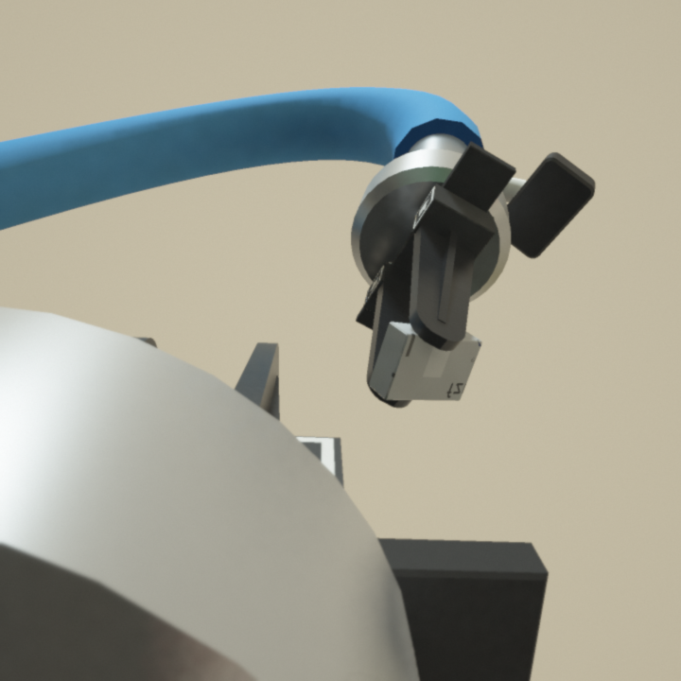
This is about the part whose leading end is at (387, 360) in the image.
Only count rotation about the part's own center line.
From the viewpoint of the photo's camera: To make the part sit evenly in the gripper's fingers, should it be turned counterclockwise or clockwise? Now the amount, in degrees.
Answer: clockwise, 23°
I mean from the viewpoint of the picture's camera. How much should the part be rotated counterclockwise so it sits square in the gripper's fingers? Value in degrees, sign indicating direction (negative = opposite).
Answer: -23
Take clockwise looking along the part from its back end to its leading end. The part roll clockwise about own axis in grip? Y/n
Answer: yes
